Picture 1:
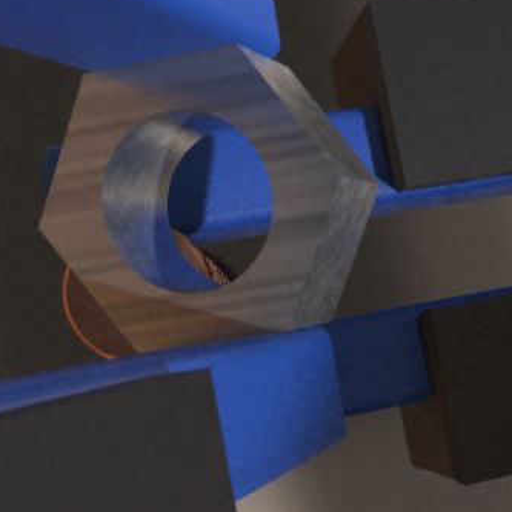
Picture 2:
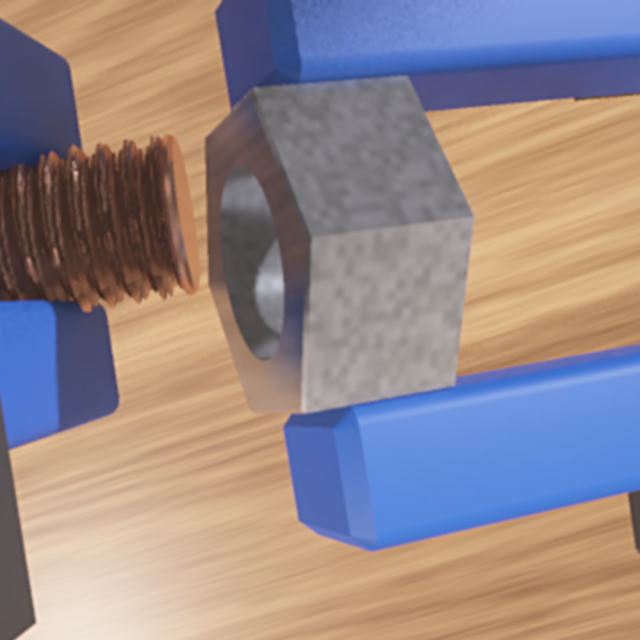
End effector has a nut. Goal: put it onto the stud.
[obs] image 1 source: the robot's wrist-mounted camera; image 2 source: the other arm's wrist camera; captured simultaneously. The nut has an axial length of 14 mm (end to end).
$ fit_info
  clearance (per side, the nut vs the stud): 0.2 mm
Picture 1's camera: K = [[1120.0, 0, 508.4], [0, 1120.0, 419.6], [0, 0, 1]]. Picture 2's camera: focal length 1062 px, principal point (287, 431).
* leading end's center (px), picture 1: (243, 208)
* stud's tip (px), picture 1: (137, 293)
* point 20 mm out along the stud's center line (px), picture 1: (107, 283)
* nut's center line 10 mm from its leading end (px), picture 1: (202, 204)
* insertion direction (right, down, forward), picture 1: [-0.19, -0.07, 0.98]
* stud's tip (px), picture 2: (187, 214)
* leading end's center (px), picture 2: (249, 265)
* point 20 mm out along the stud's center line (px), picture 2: (393, 186)
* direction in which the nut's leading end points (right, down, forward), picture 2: [-0.93, 0.18, -0.31]
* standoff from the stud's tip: 6 mm
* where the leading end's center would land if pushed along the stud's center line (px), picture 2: (181, 274)
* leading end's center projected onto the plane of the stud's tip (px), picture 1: (245, 214)

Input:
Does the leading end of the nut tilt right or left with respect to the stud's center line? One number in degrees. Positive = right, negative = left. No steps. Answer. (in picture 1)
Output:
19.4

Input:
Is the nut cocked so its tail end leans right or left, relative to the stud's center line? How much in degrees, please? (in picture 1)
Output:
left, 19.4°

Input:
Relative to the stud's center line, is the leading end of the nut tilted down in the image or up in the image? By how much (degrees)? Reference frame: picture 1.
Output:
up, 4.6°

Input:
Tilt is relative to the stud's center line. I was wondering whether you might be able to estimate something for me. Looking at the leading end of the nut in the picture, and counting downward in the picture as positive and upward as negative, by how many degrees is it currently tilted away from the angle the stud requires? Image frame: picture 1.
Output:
-4.6°

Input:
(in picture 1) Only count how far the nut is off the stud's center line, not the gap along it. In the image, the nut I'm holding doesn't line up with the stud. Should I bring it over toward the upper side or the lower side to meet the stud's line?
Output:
lower

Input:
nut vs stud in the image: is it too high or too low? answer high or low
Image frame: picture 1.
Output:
high
